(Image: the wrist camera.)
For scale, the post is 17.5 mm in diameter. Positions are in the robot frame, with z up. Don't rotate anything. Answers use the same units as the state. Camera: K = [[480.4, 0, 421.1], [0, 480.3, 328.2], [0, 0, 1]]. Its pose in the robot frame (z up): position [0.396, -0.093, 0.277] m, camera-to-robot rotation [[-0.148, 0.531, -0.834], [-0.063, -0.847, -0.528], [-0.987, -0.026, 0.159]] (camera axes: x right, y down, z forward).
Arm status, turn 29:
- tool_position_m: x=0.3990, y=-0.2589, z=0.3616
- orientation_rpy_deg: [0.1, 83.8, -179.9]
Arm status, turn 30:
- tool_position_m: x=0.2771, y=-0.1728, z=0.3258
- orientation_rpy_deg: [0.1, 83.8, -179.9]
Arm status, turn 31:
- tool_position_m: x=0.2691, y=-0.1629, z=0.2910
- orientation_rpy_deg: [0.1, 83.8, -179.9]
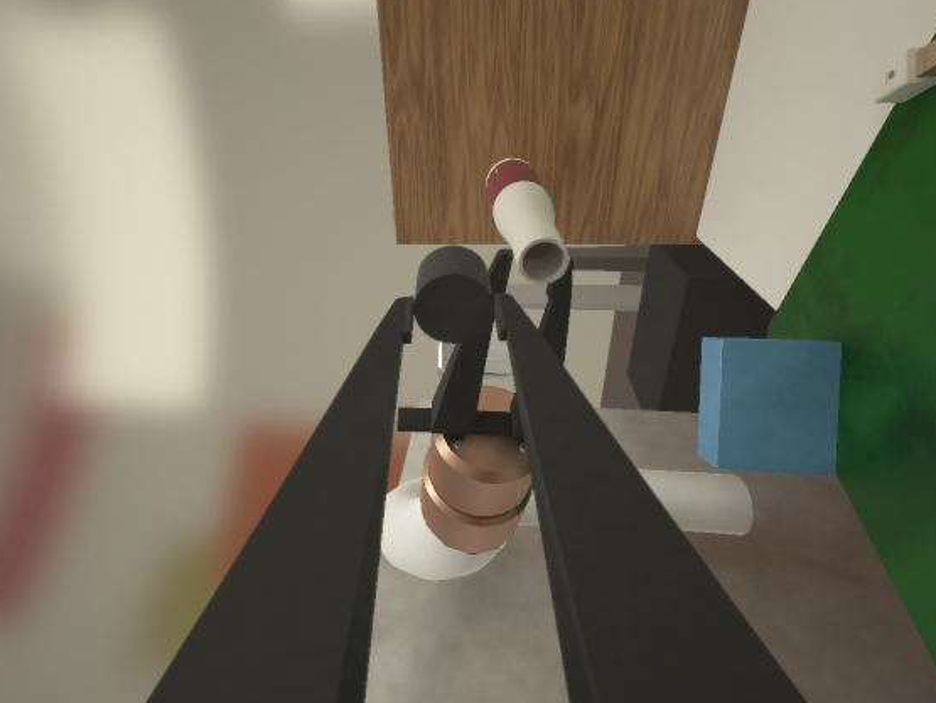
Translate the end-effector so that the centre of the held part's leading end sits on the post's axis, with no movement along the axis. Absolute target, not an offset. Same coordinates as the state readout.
x=0.2657, y=-0.1625, z=0.2601

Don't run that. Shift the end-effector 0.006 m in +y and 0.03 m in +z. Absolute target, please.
x=0.2691, y=-0.1569, z=0.3210

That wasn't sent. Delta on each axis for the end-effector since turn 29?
x=-0.1299, y=0.0960, z=-0.0706
